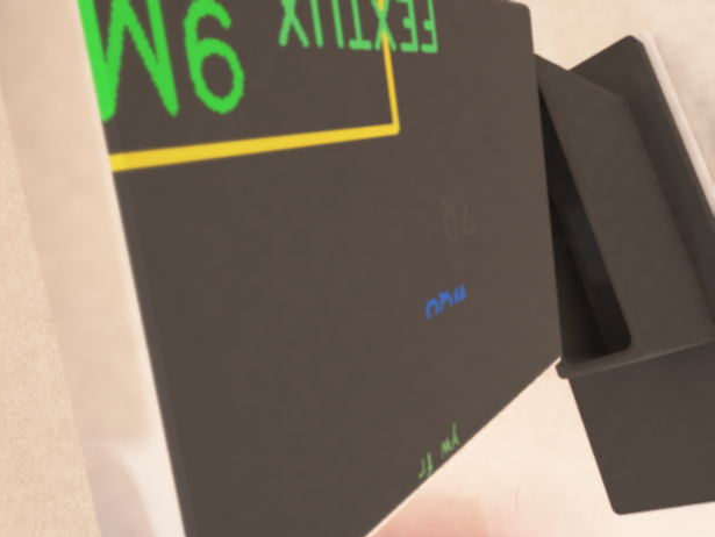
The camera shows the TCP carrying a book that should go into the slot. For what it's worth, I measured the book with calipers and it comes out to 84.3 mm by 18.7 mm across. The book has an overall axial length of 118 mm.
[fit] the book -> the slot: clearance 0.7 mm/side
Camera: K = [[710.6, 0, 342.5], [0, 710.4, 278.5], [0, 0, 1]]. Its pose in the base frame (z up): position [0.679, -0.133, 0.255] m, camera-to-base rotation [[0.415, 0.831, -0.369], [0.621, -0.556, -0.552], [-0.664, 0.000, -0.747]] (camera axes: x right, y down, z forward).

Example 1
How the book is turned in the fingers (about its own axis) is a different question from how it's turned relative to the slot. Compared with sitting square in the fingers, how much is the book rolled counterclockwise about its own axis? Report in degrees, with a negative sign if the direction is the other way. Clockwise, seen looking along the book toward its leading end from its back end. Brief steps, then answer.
Across its leading end, its midline runs from [492, 12] to [527, 356]
Square in the fingers, that would run from [494, 12] to [525, 356]
So it's rolled about 1° counterclockwise
Answer: 1

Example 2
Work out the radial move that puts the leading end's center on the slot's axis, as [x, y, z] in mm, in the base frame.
[-2.2, -7.6, 0.0]

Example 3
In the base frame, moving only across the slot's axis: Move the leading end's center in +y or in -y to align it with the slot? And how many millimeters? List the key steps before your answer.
Move down in the image ≈ 4.1 mm, along [0.69, -0.73, 0.00]
Move away from the camera ≈ 6.8 mm, along [-0.73, -0.69, 0.00]
y: 4.1 × -0.73 + 6.8 × -0.69 = -7.7 mm
Answer: -y, 7.7 mm

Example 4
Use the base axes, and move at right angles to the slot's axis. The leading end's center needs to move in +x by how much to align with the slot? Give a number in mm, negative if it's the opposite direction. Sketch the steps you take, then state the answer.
Move down in the image ≈ 4.1 mm, along [0.69, -0.73, 0.00]
Move away from the camera ≈ 6.8 mm, along [-0.73, -0.69, 0.00]
x: 4.1 × 0.69 + 6.8 × -0.73 = -2.1 mm
Answer: -2.1

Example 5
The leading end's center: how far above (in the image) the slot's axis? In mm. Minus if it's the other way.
4.1

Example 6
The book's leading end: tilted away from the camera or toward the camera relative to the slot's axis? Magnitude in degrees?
away, 8°

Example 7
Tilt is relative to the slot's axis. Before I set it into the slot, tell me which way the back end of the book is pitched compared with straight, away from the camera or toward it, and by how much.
Toward the camera by 8°

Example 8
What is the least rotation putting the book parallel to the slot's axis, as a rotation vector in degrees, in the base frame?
[-3, -14, 0]

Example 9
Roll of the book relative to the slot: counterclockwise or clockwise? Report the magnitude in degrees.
clockwise, 20°

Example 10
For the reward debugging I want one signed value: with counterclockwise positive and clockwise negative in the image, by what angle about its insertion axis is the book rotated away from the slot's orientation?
-20°

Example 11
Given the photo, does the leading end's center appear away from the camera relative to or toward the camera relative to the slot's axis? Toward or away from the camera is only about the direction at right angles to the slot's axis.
toward

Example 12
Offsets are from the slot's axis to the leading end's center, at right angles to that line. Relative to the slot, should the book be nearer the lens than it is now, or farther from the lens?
Farther
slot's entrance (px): [547, 213]
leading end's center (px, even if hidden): [510, 191]
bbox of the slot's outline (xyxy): [473, 64, 633, 368]
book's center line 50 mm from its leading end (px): [405, 227]
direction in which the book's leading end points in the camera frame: [0.58, -0.23, 0.78]
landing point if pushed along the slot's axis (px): [572, 203]
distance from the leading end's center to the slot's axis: 7.9 mm
